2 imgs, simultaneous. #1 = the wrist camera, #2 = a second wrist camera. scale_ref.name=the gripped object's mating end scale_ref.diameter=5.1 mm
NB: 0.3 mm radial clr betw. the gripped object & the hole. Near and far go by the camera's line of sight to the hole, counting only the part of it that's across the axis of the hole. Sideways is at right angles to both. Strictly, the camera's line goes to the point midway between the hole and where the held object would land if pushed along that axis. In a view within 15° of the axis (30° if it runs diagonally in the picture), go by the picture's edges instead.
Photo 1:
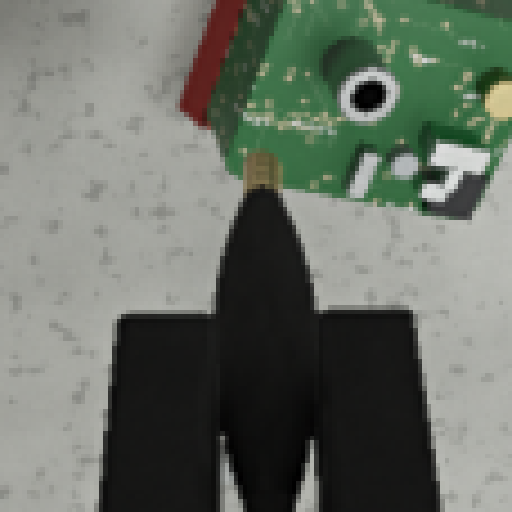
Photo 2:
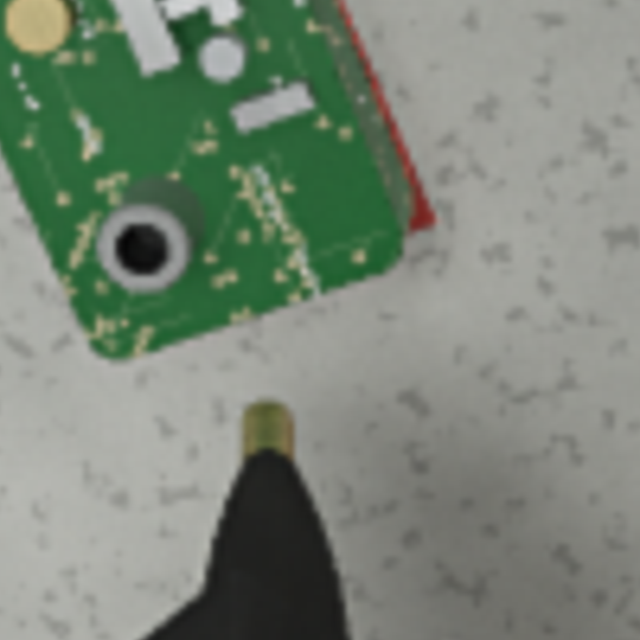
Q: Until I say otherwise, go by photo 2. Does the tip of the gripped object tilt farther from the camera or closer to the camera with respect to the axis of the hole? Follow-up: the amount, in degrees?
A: Closer, 5°
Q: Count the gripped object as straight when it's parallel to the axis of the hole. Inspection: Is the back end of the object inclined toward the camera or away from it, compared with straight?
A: The back end is inclined 5° away from the camera.
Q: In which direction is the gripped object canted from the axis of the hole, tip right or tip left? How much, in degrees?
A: Left, 11°
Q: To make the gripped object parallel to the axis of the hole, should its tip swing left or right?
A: Right
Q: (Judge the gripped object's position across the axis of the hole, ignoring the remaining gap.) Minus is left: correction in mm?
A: -18.1 mm
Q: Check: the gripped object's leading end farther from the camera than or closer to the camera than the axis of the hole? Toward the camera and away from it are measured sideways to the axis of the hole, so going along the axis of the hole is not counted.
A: Farther
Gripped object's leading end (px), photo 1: (261, 165)
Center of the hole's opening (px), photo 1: (369, 96)
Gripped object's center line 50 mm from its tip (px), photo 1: (267, 403)
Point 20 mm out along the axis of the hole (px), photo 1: (409, 165)
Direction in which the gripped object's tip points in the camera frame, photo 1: [-0.01, -0.58, 0.81]
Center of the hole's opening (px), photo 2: (142, 249)
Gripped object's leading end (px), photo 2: (266, 421)
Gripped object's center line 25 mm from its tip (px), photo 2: (271, 571)
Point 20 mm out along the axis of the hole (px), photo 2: (102, 318)
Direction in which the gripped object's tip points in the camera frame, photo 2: [-0.01, -0.58, 0.81]
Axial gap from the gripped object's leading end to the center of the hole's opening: 12.3 mm
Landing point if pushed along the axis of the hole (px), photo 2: (282, 373)
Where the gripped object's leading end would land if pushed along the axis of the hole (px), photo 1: (242, 122)
